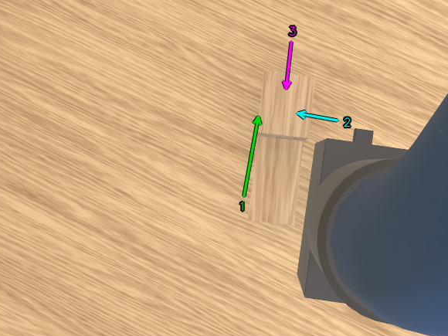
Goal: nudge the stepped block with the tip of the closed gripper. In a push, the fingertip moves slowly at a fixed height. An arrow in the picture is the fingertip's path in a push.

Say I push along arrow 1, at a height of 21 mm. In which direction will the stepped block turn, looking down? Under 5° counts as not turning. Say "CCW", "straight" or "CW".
CW
